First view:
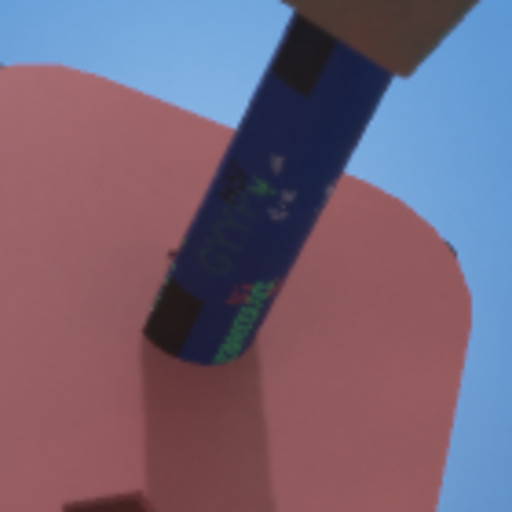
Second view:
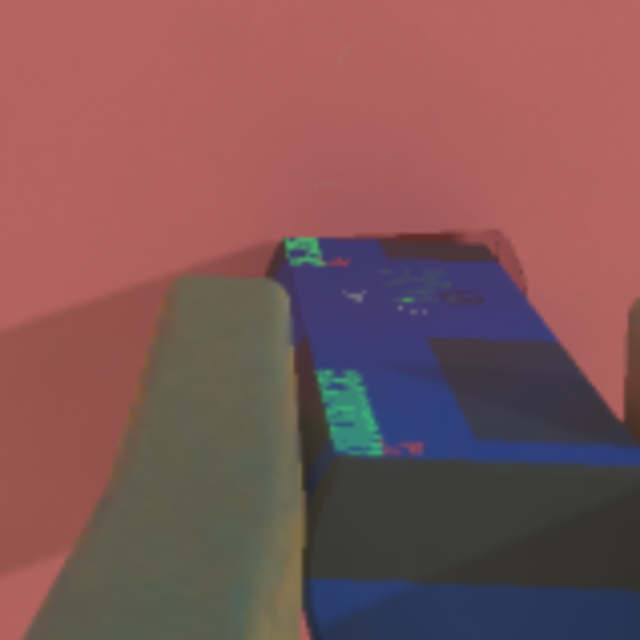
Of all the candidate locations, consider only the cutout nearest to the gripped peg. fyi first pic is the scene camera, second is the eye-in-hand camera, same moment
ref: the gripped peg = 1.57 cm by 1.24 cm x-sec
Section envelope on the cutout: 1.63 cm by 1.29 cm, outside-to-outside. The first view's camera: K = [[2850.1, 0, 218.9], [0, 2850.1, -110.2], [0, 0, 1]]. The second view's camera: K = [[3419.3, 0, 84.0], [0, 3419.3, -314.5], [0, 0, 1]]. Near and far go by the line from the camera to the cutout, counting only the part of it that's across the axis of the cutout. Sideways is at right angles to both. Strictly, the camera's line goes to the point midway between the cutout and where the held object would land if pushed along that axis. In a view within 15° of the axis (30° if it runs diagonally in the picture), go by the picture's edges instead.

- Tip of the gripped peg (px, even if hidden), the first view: [191, 312]
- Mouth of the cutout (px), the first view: [194, 305]
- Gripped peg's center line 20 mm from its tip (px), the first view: [247, 202]
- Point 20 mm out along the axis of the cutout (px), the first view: [249, 195]
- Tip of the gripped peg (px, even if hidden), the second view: [382, 309]
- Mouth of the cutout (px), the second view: [401, 308]
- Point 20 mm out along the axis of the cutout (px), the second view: [422, 353]
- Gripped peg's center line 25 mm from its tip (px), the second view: [406, 366]
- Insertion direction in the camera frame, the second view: [0.03, 0.05, 1.00]
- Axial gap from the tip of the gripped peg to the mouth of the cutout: 0.2 mm
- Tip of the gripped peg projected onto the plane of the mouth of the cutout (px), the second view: [382, 309]
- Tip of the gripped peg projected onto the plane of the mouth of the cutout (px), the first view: [191, 313]
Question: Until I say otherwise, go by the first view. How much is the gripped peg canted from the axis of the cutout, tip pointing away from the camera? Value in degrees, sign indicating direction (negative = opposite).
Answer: 0
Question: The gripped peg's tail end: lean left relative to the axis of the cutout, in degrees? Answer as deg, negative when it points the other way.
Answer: 0
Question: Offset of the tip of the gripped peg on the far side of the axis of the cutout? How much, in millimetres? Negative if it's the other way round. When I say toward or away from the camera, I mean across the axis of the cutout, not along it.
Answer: -1.3
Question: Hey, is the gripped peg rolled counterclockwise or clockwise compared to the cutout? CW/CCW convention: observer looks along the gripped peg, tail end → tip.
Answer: Clockwise
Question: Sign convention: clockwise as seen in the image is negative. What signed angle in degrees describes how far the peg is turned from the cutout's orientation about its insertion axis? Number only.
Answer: -5
